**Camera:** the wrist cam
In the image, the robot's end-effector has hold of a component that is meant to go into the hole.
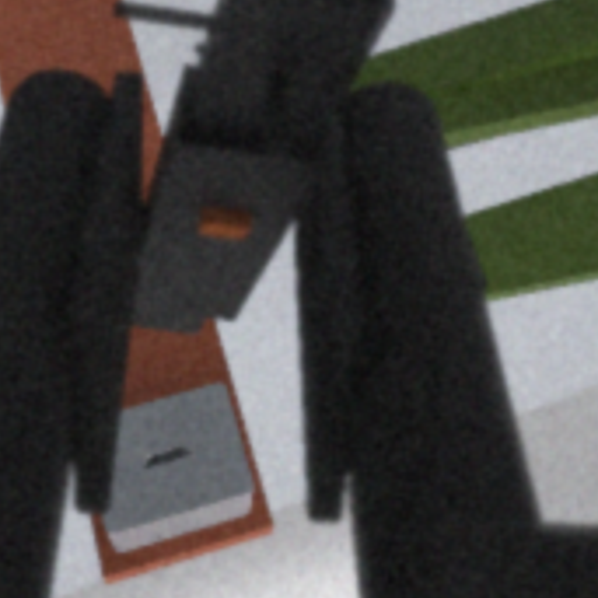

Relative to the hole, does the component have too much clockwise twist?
Yes.
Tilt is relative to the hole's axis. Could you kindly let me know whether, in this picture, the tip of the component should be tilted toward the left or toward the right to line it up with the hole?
The tip should be tilted toward the right.
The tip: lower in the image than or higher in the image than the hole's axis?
Lower
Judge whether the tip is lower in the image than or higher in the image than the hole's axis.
Lower
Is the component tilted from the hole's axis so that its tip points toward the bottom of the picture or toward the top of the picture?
Up
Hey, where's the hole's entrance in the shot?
(167, 455)
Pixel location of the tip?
(164, 326)
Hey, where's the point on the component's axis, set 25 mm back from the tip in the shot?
(204, 233)
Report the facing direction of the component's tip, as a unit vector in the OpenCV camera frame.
[-0.16, 0.51, 0.85]
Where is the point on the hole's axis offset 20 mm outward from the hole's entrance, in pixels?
(161, 420)
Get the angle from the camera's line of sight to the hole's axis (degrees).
12°
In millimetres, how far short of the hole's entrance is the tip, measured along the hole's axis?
Unclear when looking along the axis: roughly 53 to 72 mm. A side view would help.
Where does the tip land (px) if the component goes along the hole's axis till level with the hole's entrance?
(183, 473)
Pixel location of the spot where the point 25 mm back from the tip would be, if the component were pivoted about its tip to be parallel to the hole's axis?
(151, 222)
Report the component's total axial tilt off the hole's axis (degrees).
9°
